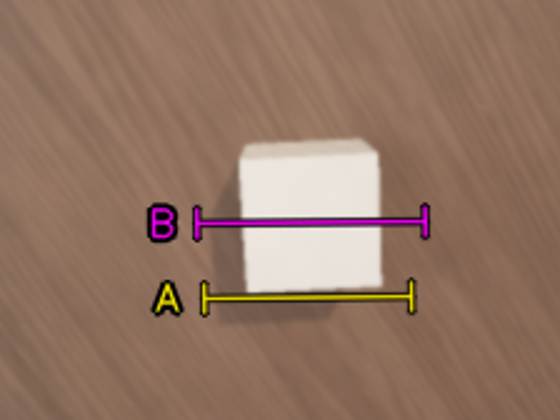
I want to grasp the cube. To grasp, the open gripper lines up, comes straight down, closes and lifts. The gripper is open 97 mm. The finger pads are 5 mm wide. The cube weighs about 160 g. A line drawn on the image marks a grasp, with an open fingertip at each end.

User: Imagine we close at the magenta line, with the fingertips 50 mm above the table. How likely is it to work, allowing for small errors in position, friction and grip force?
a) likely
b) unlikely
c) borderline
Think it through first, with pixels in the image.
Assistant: Open fingertips: [197, 223] and [425, 221]
Way in: clear.
The fingers overlap it by 6 mm from their tips.
Width at the pads: 56 mm
Once gripped, the pads press on it head-on.
Weight: about 160 g
Center of mass: [308, 209], 1 mm horizontally from the middle of where it's gripped
The pads can hold that.
Answer: a
